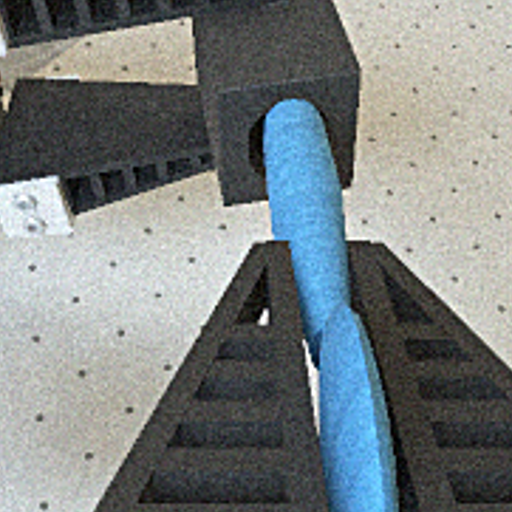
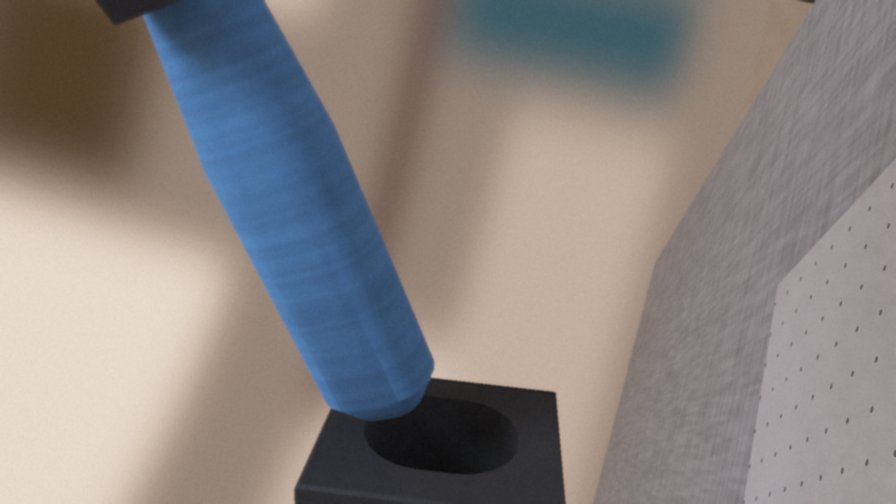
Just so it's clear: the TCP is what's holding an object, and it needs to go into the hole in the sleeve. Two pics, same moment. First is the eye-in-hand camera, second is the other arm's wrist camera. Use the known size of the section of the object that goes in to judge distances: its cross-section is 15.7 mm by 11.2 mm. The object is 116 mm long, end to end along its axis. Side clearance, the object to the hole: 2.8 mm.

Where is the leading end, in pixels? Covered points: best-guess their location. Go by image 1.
(291, 131)

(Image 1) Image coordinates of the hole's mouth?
(289, 143)

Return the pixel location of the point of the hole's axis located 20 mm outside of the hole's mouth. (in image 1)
(311, 215)

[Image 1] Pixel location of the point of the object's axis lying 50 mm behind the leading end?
(314, 251)

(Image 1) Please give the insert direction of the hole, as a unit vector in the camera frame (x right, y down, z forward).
[-0.16, -0.72, 0.68]

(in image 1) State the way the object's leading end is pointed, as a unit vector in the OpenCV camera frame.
[0.00, -0.42, 0.91]

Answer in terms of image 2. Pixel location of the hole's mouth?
(441, 431)

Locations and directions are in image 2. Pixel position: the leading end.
(390, 401)

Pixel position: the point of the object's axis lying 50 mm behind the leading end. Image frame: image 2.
(218, 40)

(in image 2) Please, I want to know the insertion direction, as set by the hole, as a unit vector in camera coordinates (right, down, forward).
[-0.07, 0.93, 0.36]

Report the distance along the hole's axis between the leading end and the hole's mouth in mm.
4.1 mm

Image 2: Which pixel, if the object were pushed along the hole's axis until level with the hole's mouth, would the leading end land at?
(388, 427)

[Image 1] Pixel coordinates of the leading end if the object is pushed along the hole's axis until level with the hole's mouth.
(287, 117)

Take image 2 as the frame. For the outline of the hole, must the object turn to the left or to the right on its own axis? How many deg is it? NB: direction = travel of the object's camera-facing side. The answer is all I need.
Right, 4.4°

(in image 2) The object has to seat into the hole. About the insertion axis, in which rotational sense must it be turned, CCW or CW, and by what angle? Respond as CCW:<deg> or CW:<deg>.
CCW:4.4

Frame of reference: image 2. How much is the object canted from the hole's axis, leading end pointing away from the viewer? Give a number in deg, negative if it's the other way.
5.6

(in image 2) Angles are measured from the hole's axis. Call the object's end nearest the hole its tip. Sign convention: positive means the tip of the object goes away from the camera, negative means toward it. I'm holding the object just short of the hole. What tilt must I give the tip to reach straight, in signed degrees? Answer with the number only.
-5.6

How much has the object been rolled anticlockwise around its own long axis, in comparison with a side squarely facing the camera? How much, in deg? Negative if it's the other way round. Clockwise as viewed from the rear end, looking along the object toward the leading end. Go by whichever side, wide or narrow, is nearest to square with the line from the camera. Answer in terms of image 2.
-29.1

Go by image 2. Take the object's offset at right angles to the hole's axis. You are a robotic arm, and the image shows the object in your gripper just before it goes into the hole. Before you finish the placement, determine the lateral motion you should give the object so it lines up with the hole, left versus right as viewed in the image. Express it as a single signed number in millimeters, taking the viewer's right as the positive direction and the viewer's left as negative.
+7.3 mm

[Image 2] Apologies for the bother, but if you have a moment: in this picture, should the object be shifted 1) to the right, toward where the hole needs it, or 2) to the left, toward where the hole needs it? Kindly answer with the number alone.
1

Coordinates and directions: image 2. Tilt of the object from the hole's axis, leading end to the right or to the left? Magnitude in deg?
Right, 22.9°

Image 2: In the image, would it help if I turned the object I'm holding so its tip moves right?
No

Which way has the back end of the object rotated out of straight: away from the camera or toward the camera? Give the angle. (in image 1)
Toward the camera, 23.4°
